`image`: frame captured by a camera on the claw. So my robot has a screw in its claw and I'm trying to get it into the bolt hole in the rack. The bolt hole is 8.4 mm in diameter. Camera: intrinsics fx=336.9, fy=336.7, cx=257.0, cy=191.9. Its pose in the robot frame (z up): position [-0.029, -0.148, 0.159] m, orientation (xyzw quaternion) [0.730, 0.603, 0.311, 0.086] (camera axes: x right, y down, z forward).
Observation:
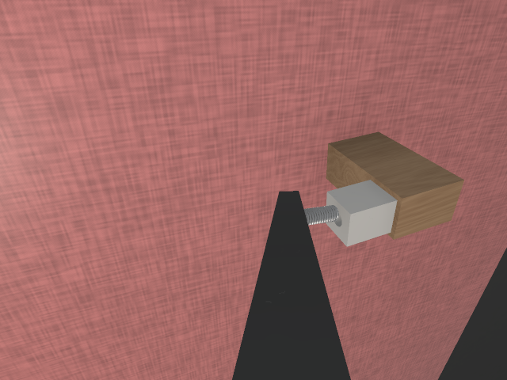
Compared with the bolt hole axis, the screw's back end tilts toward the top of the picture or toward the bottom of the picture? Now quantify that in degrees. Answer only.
up, 7.3°
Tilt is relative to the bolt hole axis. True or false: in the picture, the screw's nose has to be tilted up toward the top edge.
True
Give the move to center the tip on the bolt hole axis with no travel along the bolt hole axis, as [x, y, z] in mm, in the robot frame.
[3.7, -0.1, -0.1]
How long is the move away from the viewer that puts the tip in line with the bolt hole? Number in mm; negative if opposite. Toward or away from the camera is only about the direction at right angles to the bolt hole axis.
3
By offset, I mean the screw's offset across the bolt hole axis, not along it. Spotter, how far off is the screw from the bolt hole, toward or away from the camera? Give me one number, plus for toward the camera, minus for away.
+3 mm
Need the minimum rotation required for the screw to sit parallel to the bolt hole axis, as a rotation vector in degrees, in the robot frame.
[0, 0, 10]
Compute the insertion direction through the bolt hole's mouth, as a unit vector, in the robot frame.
[0.02, 1.00, 0.00]
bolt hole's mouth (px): [337, 218]
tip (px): [334, 213]
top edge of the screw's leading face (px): [332, 205]
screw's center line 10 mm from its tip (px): [316, 215]
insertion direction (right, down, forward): [0.93, -0.24, 0.26]
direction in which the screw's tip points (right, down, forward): [0.93, -0.09, 0.36]
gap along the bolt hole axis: 2 mm
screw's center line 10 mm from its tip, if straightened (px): [315, 218]
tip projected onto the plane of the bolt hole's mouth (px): [337, 212]
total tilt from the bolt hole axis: 10.1°
